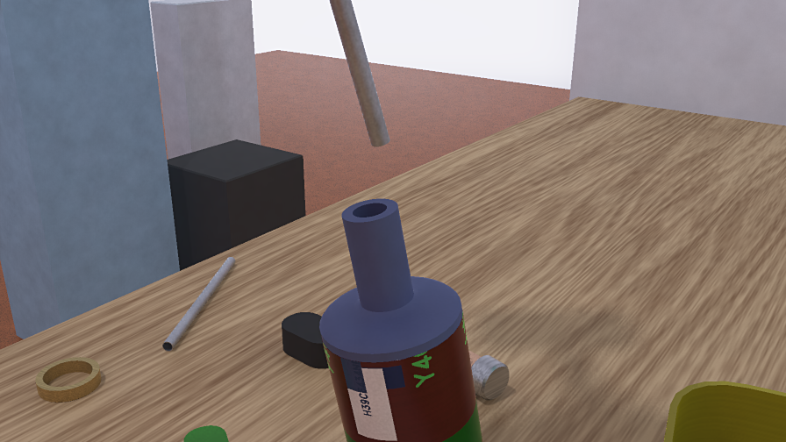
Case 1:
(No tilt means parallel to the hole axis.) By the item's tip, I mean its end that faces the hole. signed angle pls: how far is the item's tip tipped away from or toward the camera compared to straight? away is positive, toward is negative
+6°
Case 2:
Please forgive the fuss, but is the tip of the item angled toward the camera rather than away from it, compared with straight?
No
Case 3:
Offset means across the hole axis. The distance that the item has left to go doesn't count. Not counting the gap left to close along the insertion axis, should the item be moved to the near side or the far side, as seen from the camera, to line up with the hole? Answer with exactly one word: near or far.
far
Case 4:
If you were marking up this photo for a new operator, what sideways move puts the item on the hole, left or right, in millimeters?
Left, 7.0 mm
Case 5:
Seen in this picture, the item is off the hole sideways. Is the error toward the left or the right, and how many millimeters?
Toward the right, 7.0 mm
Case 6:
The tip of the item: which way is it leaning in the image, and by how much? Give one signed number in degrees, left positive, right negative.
-5°
